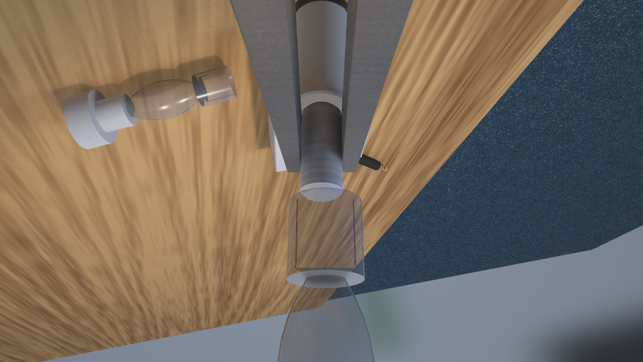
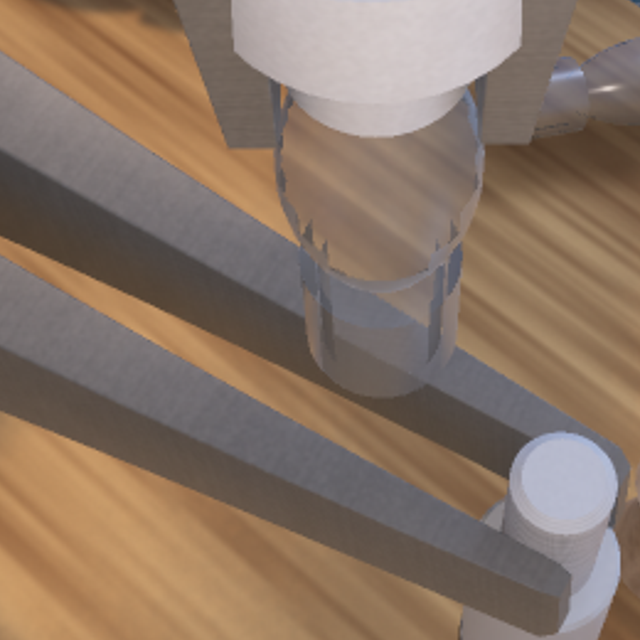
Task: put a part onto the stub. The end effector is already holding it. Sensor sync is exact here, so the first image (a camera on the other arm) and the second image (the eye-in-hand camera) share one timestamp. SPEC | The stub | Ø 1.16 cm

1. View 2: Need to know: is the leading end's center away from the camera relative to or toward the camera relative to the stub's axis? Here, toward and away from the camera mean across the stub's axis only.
away

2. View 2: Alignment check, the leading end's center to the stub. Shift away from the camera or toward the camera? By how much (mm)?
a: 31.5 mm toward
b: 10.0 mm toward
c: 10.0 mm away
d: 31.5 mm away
b

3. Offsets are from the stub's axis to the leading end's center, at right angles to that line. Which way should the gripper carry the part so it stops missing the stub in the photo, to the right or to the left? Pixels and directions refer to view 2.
It should carry it to the right.

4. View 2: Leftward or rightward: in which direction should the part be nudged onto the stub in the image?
Rightward
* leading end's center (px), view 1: (325, 201)
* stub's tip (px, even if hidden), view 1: (321, 195)
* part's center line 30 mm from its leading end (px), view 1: (325, 348)
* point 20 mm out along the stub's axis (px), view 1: (321, 268)
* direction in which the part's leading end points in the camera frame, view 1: [0.00, -0.91, 0.42]
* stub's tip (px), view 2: (564, 478)
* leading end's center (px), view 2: (382, 329)
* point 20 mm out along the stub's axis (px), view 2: (581, 406)
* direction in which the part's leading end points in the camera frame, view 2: [0.01, 0.49, 0.87]
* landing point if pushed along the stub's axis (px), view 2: (382, 372)
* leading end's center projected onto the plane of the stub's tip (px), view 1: (325, 155)
